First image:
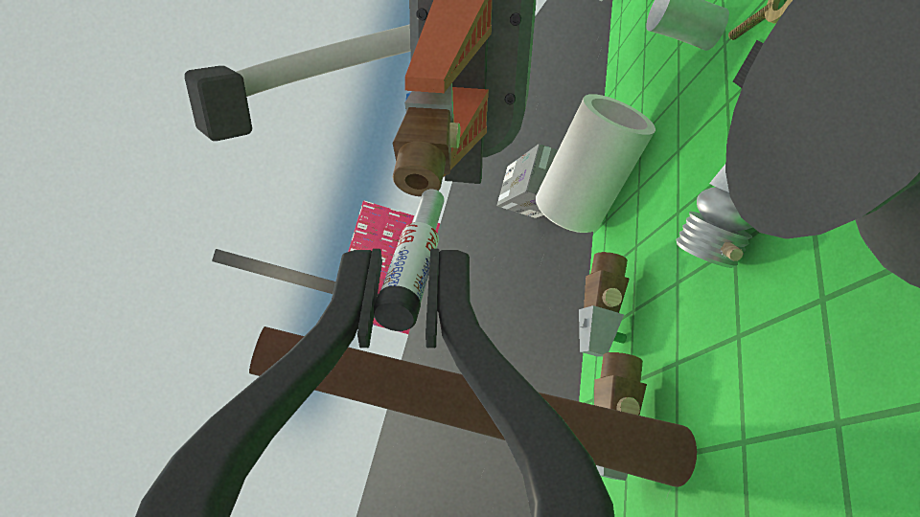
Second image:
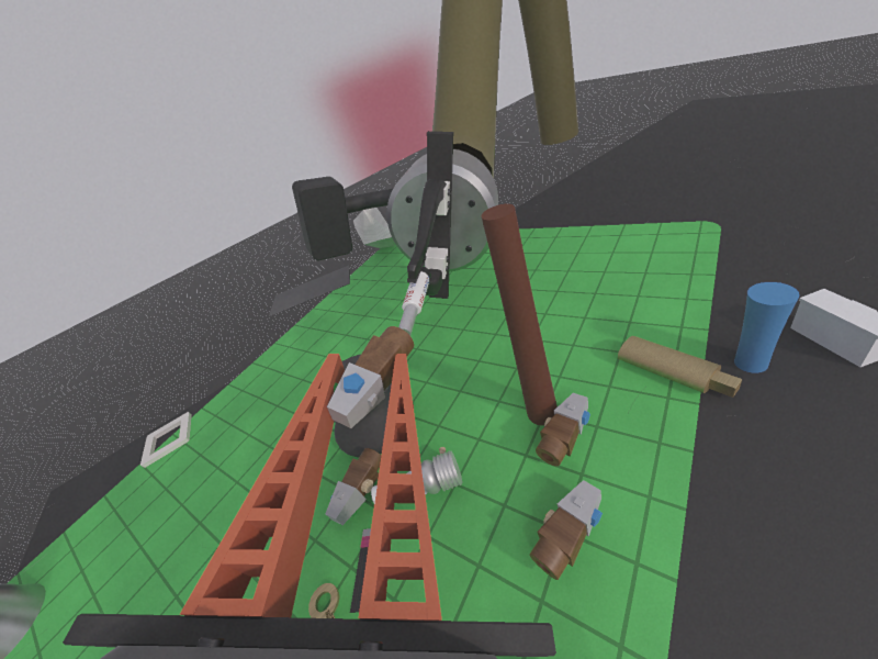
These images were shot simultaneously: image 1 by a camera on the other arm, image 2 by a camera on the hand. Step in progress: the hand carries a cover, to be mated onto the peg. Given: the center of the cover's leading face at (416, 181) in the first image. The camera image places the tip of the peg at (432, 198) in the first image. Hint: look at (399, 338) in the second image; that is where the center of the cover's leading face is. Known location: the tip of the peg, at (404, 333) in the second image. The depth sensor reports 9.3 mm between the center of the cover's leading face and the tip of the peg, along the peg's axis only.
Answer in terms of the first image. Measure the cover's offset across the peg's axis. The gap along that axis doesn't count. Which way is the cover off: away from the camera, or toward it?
away

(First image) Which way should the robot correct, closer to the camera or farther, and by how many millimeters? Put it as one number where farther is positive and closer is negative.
-2.8 mm

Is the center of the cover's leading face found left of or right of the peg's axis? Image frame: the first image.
Left

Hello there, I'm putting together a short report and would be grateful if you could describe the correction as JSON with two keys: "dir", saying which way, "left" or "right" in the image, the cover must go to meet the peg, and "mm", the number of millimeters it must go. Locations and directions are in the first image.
{"dir": "right", "mm": 6.1}

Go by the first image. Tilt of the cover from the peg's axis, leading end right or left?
Right

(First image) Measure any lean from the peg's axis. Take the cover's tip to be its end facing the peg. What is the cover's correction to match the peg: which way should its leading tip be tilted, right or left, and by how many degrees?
Left, 6 degrees

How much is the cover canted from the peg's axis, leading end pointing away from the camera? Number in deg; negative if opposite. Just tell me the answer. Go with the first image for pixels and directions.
16
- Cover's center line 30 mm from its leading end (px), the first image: (432, 111)
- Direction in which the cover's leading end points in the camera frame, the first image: [-0.13, 0.84, -0.53]
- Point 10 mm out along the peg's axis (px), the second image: (399, 349)
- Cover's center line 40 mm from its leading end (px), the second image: (346, 407)
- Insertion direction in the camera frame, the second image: [0.15, -0.73, 0.67]
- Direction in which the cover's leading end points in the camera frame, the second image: [0.44, -0.66, 0.61]
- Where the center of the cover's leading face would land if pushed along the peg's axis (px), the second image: (404, 324)
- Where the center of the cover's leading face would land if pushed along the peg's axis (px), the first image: (410, 199)

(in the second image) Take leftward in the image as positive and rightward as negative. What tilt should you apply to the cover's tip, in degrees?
17°

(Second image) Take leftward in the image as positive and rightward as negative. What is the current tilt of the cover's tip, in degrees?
-17°
